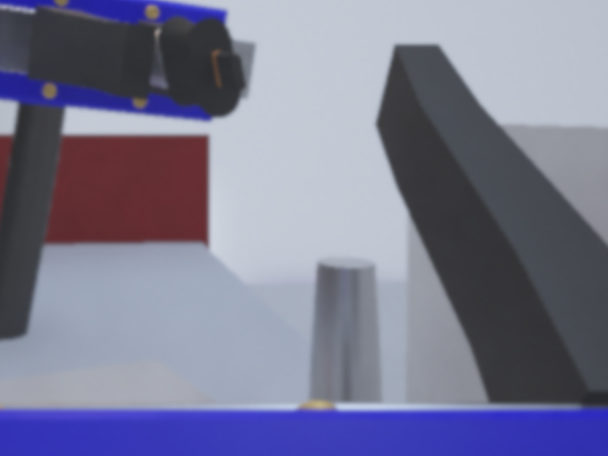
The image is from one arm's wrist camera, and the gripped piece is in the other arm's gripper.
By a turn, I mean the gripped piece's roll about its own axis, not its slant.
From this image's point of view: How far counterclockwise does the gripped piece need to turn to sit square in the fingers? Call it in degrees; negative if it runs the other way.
-20
